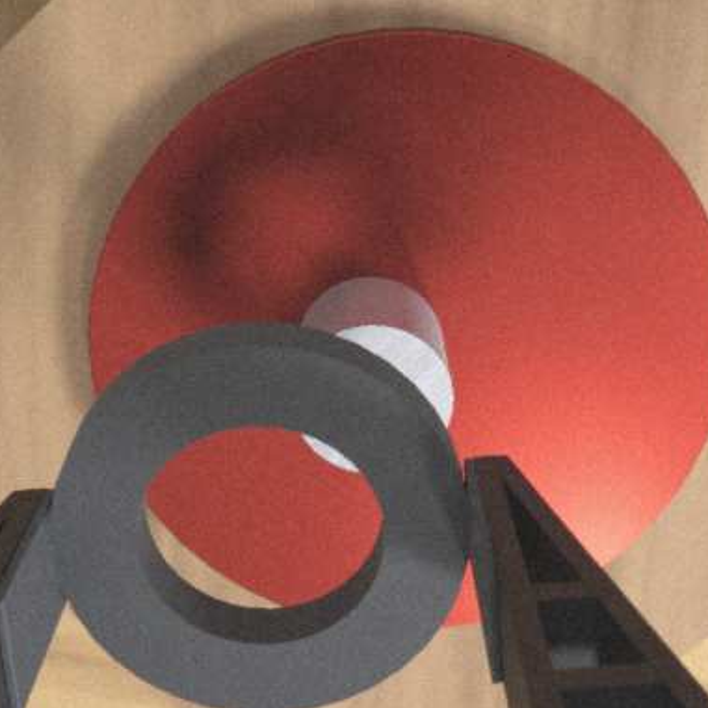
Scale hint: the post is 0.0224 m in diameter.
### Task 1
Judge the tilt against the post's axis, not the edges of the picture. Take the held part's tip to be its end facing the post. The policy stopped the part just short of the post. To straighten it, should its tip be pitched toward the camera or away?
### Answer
Its tip should be pitched away from the camera.

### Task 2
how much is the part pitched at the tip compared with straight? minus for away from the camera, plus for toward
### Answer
+2°

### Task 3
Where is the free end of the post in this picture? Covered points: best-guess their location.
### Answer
(372, 400)

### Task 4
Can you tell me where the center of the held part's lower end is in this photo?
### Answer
(264, 506)

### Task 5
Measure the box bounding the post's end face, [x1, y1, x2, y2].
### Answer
[293, 325, 452, 472]

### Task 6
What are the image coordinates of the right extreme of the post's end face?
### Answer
(452, 403)

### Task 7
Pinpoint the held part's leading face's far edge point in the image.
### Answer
(260, 675)

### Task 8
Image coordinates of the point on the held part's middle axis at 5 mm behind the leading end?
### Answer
(261, 530)

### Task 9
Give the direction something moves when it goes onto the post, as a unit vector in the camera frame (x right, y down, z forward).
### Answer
[0.00, -0.24, 0.97]

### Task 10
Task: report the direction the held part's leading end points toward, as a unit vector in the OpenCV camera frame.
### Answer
[0.00, -0.27, 0.96]

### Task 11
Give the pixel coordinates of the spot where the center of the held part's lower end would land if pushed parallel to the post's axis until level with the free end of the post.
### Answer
(277, 400)
